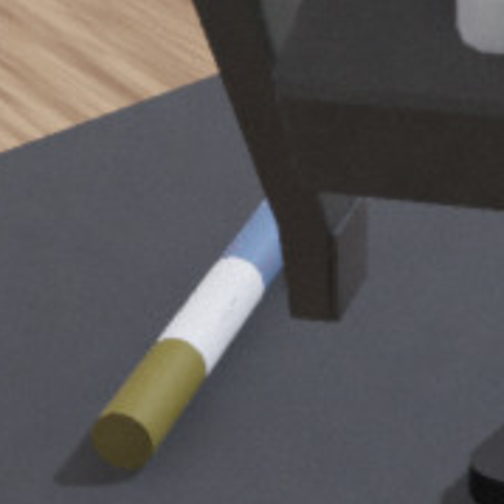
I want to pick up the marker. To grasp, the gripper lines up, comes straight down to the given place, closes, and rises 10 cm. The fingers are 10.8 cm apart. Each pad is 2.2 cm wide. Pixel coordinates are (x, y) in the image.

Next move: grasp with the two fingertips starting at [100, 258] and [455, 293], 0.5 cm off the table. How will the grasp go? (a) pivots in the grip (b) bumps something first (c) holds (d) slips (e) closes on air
c
